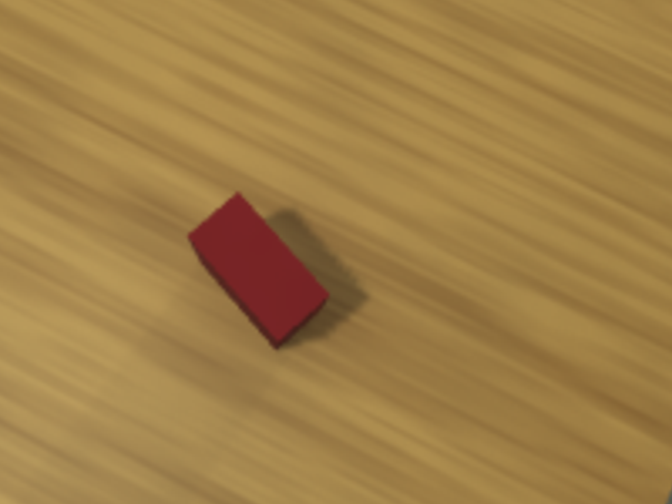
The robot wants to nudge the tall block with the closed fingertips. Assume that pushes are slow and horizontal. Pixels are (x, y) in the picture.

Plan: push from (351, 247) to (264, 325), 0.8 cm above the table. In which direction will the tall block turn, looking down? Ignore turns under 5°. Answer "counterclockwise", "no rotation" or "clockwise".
clockwise
